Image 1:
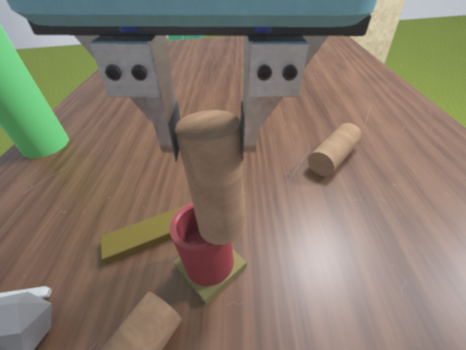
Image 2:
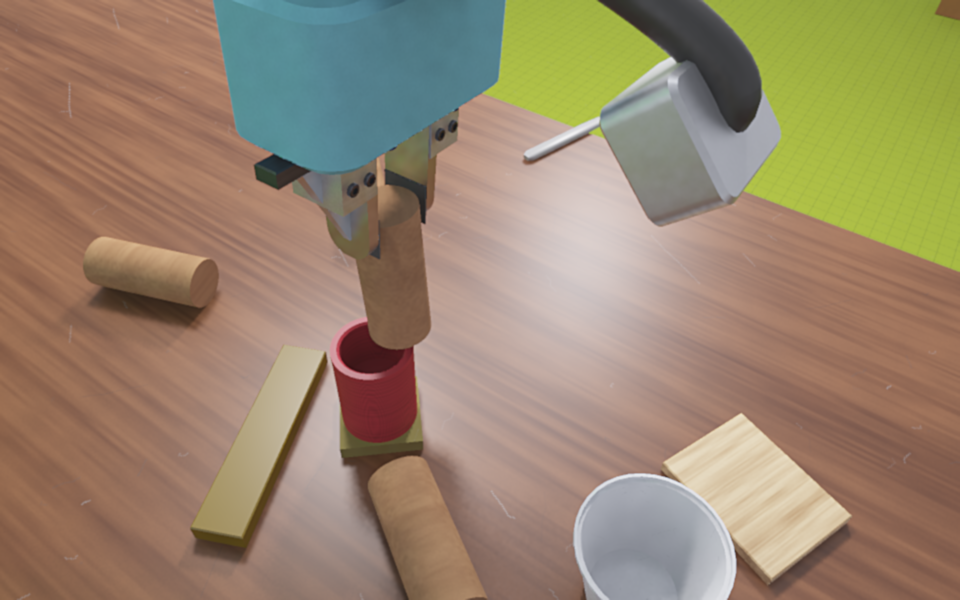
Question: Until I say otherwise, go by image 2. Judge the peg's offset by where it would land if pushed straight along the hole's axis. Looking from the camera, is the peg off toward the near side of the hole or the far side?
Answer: Far side
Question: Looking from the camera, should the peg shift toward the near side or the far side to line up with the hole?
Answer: Near side
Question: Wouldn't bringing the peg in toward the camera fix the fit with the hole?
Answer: Yes
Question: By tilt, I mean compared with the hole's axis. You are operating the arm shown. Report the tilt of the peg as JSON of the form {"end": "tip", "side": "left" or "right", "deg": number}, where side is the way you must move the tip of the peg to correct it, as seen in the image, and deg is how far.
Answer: {"end": "tip", "side": "left", "deg": 3}
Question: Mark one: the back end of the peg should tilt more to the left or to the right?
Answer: right
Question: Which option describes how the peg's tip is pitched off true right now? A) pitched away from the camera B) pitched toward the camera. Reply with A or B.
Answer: B
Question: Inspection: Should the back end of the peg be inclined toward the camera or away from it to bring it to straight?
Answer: The back end should be inclined 3° toward the camera.
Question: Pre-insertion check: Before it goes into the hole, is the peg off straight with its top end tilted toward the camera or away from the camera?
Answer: Its top end is tilted 3° away from the camera.
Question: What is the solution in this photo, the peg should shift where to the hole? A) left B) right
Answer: A
